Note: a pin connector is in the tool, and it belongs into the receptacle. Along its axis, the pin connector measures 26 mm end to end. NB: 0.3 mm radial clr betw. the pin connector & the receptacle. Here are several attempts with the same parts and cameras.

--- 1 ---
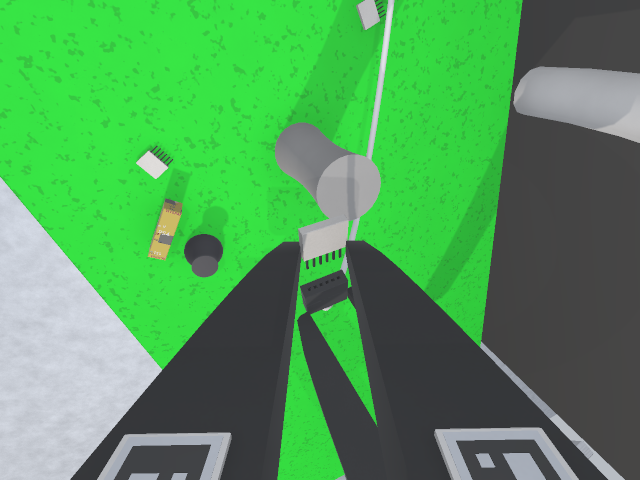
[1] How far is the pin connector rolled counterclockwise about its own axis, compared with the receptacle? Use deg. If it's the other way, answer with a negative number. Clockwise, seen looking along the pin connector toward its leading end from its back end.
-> 1

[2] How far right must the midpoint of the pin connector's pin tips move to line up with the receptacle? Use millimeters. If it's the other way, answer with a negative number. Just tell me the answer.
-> -1

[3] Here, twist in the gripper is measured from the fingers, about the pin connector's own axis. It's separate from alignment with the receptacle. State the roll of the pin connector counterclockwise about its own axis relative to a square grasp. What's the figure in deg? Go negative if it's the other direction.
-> 24

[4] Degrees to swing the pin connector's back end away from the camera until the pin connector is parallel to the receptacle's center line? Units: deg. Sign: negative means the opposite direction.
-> -8

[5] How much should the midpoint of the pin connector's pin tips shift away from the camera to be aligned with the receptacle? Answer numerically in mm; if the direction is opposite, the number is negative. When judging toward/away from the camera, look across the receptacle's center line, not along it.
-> 2

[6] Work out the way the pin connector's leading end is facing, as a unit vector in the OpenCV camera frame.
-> [0.01, 0.70, 0.71]

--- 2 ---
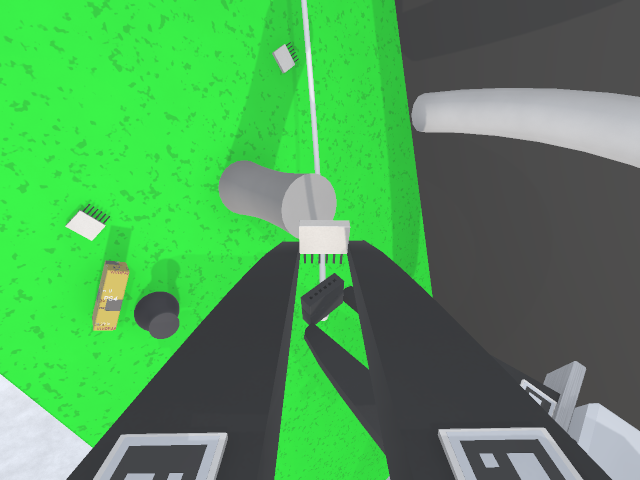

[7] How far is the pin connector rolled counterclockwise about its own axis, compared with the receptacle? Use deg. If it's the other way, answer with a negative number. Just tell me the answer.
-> -41

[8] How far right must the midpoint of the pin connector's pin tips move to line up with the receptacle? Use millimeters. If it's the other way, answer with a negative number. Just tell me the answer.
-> 0

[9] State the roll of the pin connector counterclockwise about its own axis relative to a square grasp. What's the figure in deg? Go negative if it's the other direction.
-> 0

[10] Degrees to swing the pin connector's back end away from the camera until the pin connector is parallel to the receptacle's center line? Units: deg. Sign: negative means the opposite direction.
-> -1

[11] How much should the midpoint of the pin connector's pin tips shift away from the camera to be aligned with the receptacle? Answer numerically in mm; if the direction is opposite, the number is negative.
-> 4

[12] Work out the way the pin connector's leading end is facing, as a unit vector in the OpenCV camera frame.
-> [-0.02, 0.72, 0.70]

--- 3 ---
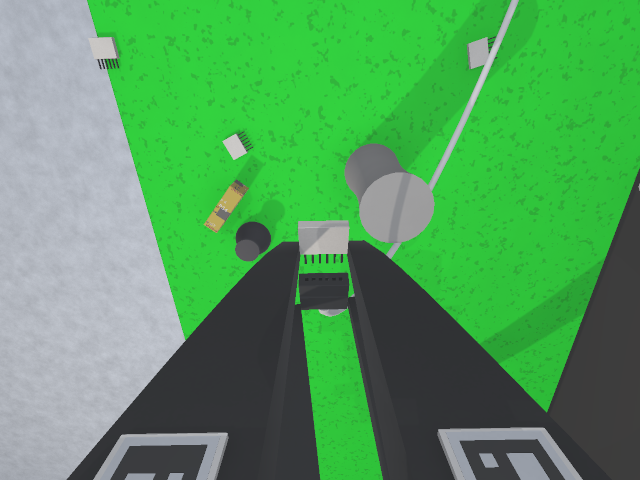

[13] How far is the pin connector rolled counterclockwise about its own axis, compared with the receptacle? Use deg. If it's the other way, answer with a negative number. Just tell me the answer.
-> 0

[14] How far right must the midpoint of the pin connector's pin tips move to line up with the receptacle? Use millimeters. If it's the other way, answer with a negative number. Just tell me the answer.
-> 0

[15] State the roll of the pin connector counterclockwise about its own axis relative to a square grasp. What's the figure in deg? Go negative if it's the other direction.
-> 0

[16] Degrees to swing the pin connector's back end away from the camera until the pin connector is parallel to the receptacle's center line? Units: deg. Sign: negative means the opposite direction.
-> 0

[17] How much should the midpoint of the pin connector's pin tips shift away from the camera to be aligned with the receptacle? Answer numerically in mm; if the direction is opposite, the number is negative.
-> 0

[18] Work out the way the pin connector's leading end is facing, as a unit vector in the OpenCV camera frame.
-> [0.01, 0.70, 0.71]

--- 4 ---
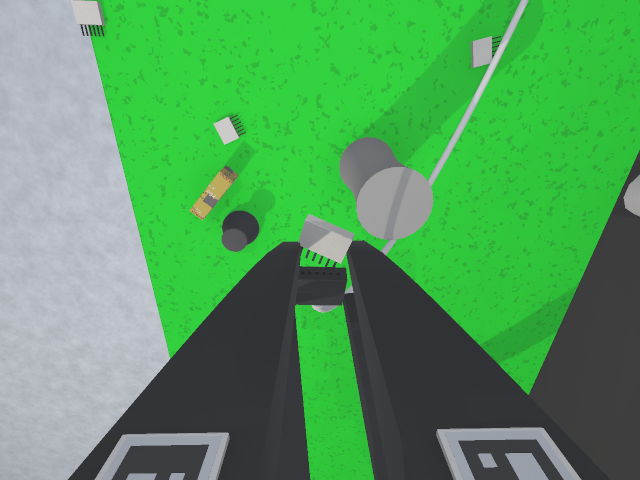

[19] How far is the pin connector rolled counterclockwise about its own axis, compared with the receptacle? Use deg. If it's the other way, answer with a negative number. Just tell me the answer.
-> -20

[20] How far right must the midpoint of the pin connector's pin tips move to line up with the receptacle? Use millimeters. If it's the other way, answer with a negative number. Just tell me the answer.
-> 3

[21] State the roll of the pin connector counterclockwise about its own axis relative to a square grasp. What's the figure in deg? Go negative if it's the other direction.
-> -20

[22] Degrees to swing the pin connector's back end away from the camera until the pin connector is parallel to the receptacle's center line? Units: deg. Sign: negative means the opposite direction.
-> 2

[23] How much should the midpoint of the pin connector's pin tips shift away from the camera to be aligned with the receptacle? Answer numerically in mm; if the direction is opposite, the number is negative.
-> -4

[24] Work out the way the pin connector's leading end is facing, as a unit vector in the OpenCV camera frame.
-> [-0.25, 0.64, 0.73]

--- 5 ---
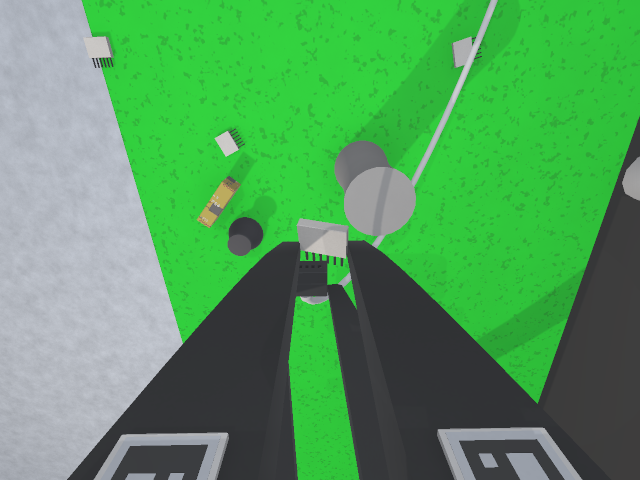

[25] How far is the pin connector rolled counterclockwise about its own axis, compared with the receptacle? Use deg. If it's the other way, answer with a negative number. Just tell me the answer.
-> -16

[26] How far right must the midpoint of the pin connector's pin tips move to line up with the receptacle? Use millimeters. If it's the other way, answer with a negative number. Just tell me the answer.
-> -11

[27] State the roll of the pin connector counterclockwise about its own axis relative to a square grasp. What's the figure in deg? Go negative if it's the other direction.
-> -16

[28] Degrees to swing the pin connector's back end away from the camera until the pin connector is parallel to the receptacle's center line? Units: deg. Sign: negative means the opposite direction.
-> 2

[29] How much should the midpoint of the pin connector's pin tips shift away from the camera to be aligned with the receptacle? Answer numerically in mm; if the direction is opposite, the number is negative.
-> 10

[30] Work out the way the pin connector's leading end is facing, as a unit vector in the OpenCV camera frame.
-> [0.04, 0.67, 0.74]

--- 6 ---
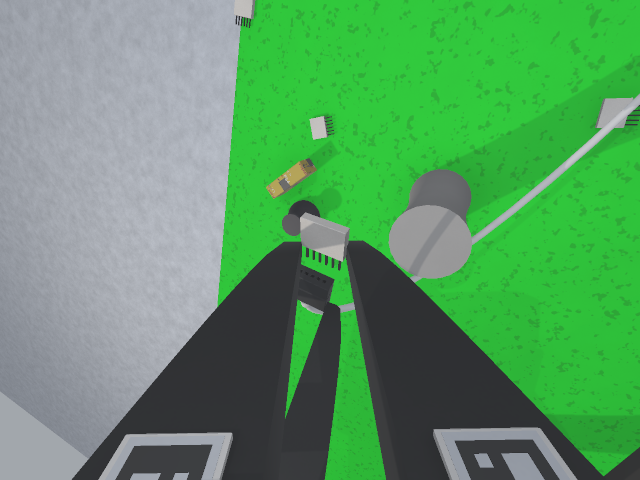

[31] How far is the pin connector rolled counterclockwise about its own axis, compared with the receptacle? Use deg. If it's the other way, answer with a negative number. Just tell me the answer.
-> -3

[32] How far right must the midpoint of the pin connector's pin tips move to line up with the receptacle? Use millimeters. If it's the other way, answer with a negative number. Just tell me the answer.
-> -6

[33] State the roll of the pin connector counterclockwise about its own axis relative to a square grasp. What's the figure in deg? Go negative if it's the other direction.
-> -29

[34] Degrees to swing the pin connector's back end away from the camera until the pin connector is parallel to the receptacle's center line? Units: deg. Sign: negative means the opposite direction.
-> -5

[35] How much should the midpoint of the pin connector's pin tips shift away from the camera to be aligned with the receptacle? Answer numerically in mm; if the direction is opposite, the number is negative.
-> 4

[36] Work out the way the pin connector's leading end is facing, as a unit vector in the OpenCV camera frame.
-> [-0.02, 0.73, 0.68]

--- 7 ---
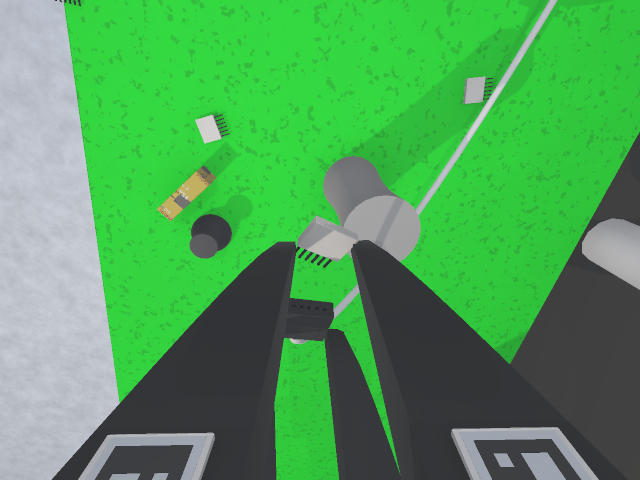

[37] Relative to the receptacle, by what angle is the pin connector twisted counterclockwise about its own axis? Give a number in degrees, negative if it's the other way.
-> 0

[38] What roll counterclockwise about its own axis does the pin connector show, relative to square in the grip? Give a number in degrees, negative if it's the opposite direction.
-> 0

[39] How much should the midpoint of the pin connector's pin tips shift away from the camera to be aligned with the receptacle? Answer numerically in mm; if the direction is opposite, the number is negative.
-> -22

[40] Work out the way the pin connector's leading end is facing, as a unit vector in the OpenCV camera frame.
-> [-0.52, 0.60, 0.61]
